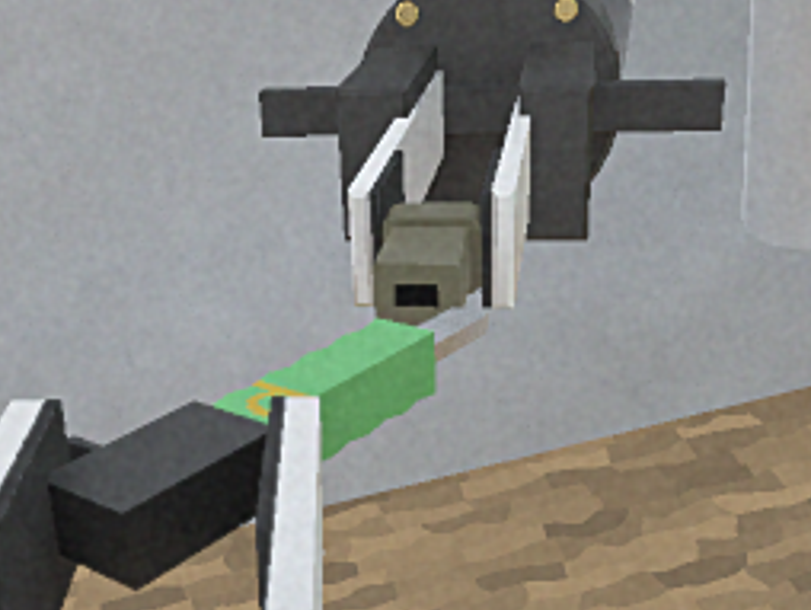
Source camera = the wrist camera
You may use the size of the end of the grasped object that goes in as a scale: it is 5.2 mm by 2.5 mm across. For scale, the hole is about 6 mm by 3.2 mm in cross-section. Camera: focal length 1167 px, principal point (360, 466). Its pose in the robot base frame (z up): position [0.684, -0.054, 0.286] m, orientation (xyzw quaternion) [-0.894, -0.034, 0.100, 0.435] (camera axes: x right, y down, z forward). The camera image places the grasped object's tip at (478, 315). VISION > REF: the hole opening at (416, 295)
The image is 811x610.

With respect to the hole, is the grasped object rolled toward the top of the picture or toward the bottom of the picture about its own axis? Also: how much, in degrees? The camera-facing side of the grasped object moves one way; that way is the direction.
1 degree up

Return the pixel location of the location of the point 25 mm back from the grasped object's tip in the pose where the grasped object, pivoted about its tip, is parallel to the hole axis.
(459, 397)

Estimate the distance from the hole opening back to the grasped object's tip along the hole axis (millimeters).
7

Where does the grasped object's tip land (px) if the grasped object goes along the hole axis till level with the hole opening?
(483, 297)

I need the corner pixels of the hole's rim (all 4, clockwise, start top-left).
(394, 284), (438, 284), (438, 307), (394, 306)

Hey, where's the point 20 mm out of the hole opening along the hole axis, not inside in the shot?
(394, 353)

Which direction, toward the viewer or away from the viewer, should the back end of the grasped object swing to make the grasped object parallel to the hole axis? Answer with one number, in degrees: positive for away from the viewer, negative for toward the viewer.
-9

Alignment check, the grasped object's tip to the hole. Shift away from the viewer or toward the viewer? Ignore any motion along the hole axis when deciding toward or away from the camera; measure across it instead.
away

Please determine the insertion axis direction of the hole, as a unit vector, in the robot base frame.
[0.00, 0.99, -0.17]

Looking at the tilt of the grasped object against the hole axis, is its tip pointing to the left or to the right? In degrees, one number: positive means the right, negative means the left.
28

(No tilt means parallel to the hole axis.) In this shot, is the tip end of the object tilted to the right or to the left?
It's tilted to the right.

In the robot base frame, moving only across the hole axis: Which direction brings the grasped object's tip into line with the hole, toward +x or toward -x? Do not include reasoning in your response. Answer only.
-x

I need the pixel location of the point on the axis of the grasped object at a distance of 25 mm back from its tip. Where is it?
(357, 383)

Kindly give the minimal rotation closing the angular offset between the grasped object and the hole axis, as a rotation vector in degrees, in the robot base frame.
[2, 5, 29]

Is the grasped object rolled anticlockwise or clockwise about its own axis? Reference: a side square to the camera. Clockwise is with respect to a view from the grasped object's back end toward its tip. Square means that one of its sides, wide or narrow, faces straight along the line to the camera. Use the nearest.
clockwise

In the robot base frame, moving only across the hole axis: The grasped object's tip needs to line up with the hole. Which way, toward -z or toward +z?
+z

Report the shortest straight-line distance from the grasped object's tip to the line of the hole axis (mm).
9
